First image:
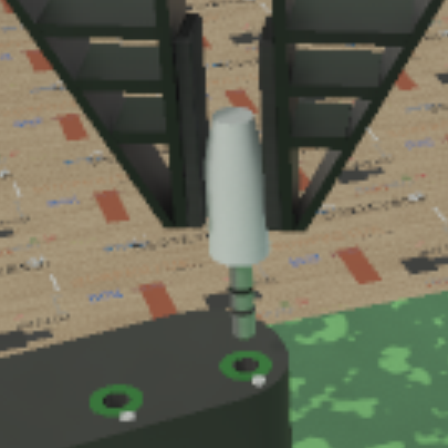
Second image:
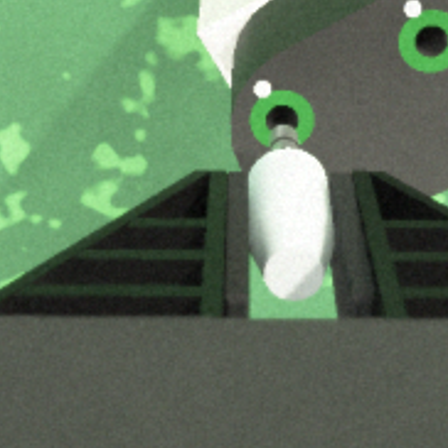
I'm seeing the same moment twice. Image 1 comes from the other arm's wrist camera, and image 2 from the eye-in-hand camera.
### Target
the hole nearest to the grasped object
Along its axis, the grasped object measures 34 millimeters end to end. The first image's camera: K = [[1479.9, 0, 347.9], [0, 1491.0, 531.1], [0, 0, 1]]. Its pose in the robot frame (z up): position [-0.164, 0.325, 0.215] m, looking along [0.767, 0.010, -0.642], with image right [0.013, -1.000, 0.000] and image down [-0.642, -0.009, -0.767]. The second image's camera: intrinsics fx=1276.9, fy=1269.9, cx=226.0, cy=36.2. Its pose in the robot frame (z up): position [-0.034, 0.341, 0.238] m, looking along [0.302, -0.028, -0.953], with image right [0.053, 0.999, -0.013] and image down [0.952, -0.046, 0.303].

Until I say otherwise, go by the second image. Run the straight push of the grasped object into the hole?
Yes. It's lined up and straight, so slide it straight in.
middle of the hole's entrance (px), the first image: (245, 365)
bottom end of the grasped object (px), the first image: (244, 334)
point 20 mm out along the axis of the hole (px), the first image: (239, 247)
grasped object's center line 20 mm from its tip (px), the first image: (237, 213)
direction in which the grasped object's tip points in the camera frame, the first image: [0.00, 0.77, 0.64]
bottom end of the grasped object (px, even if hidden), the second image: (283, 136)
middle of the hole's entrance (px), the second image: (282, 120)
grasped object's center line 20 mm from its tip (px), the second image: (289, 208)
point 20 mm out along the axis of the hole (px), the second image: (287, 186)
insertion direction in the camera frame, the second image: [0.01, -0.30, 0.95]
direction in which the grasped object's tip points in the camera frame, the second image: [0.01, -0.30, 0.95]
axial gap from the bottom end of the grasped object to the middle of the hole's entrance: 5.4 mm
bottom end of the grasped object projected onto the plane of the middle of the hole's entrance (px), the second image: (282, 120)
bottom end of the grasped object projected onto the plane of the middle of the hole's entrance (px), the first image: (245, 365)

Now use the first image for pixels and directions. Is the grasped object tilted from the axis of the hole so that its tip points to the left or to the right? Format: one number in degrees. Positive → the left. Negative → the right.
0.0
